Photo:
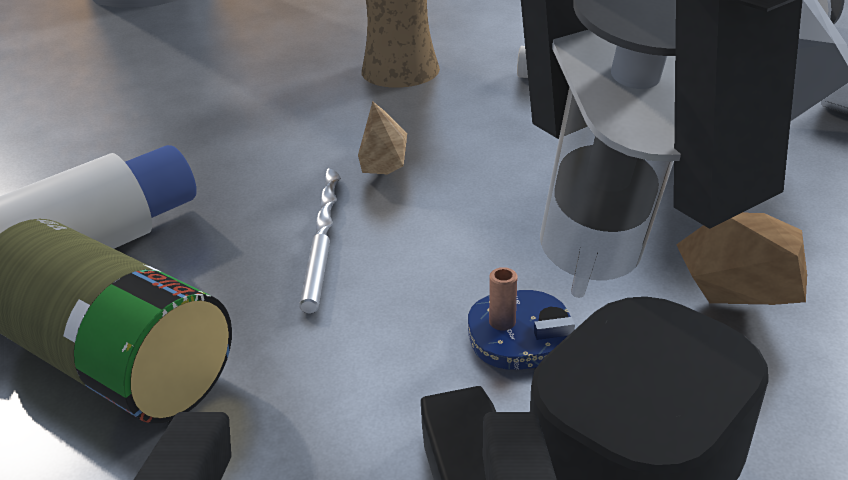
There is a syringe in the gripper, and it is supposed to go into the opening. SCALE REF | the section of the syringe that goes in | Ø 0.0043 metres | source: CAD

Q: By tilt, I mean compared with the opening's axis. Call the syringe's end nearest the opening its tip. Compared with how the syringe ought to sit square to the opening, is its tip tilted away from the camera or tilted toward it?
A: Away from the camera
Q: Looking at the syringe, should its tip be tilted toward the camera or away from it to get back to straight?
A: toward
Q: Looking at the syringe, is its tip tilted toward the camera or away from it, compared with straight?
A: away
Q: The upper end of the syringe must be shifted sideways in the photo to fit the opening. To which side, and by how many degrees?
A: Left, 5.9°
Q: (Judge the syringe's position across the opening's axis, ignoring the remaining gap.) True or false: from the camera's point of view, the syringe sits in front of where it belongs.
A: True
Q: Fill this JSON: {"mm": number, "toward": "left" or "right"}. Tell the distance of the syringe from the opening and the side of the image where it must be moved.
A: {"mm": 18.6, "toward": "left"}
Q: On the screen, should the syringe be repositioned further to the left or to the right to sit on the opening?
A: It should be repositioned further to the left.
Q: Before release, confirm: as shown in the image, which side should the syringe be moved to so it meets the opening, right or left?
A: Left
